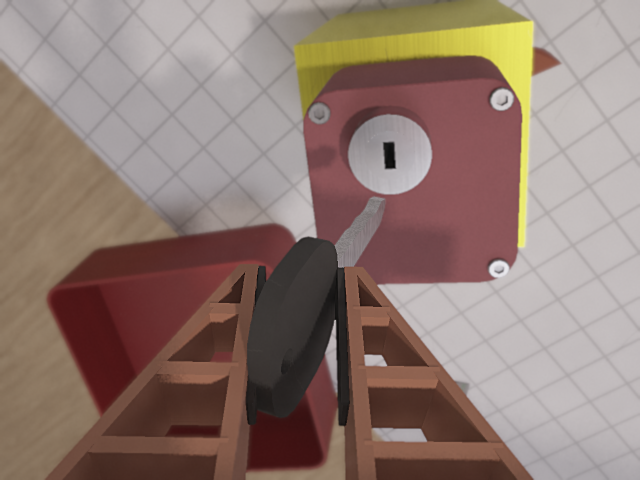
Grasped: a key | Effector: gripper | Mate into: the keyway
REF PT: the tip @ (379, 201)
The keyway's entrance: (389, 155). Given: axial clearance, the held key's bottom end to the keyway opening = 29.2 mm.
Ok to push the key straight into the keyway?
Not yet. Swing the key's tail end 13° right and 9° towards the camera, pivoting on its tip. Turn it 8° counterclockwise, as seen from its tail end. Move the key 1 mm right and 1 mm towards the camera. Then push it straight in.
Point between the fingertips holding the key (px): (301, 278)
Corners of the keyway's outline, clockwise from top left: (382, 142), (394, 141), (396, 168), (384, 169)
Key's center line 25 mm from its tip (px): (337, 266)
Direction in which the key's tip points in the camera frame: [0.39, -0.52, 0.76]
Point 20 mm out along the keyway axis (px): (385, 182)
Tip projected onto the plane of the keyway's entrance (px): (386, 159)
